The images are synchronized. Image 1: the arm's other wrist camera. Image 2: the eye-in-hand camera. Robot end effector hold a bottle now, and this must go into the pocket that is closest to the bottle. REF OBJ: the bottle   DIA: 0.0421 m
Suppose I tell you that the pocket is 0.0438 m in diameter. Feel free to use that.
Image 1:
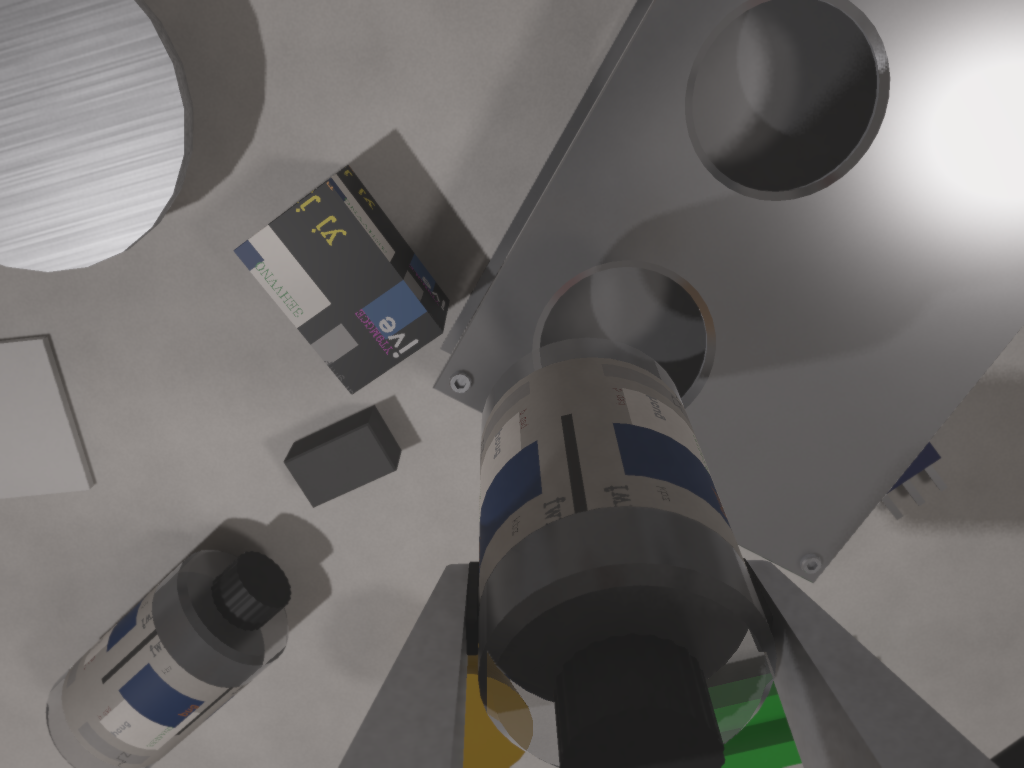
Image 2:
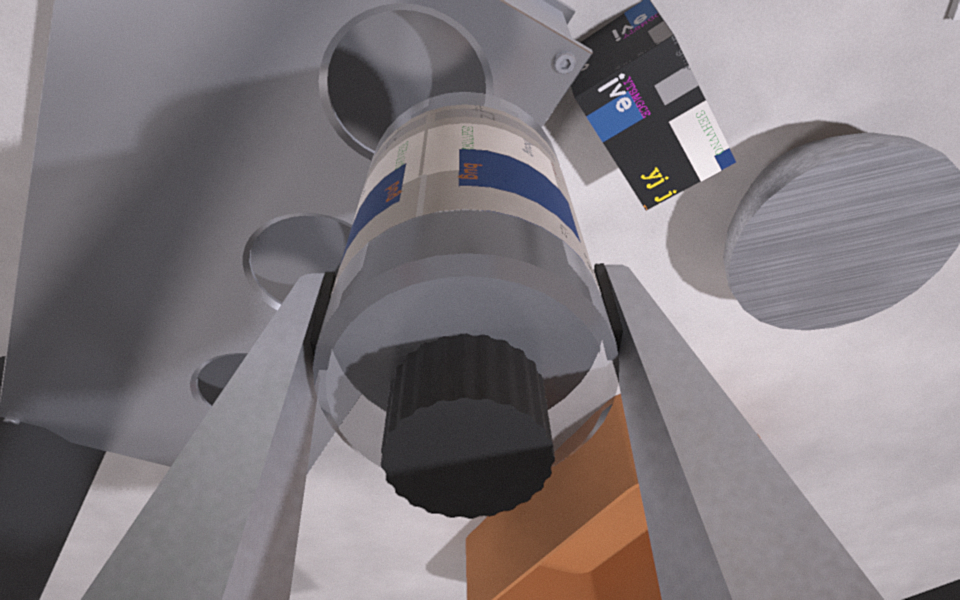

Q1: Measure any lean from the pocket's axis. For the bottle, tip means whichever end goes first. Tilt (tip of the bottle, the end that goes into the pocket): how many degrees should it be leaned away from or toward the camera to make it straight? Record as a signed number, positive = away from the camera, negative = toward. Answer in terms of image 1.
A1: 8°

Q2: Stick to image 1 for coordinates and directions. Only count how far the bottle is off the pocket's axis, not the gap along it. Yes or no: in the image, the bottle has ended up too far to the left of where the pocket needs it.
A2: Yes

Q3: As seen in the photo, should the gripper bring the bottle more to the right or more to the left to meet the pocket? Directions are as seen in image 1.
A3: It should bring it more to the right.
